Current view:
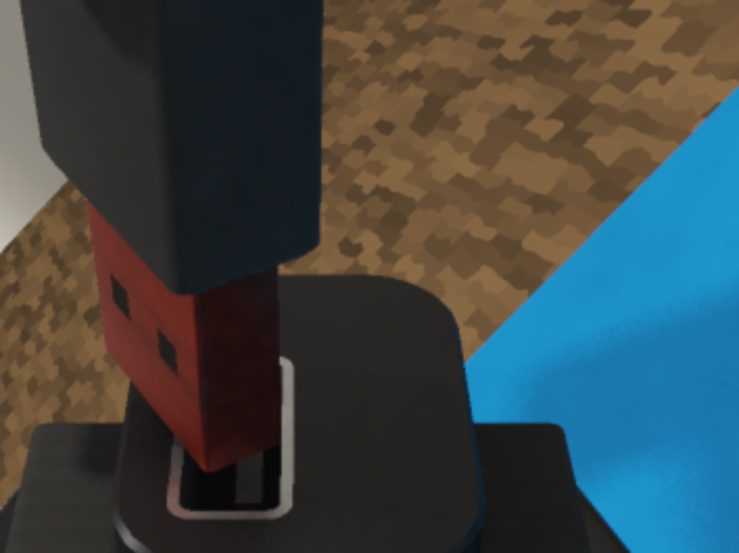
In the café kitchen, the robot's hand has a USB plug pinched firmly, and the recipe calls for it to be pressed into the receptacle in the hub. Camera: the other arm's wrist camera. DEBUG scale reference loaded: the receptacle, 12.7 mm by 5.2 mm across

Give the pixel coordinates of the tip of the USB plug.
(190,396)

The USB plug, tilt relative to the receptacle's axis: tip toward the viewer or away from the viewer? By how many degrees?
3° away

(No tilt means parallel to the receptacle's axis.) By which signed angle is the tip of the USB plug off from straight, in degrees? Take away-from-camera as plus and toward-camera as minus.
+3°

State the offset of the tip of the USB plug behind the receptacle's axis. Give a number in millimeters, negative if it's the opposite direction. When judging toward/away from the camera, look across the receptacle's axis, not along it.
0.9

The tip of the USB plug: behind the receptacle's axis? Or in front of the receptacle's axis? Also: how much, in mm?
0.9 mm behind

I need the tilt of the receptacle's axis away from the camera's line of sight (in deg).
51

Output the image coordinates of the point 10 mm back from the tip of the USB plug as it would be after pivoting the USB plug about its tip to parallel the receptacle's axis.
(179,232)

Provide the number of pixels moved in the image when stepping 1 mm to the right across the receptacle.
18.5

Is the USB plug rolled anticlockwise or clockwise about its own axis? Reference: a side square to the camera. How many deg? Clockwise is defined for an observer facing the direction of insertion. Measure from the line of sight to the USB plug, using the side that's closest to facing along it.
25° anticlockwise

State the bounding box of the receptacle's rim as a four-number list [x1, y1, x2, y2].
[177, 362, 282, 511]

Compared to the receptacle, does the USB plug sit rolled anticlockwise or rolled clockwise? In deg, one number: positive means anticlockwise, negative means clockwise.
31

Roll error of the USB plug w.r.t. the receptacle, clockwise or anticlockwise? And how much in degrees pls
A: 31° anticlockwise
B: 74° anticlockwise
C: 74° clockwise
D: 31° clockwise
A

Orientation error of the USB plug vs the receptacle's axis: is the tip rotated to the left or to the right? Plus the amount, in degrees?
0°

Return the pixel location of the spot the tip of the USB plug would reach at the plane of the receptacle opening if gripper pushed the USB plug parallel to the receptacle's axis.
(192,423)

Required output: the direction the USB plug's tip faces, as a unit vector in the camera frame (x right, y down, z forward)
[0.00, 0.71, 0.70]

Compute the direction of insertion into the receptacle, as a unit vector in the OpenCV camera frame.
[0.00, 0.74, 0.67]

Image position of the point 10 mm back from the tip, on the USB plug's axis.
(178,237)

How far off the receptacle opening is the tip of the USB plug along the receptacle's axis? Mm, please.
1.9 mm

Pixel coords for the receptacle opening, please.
(233,432)

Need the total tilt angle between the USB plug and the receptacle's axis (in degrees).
3
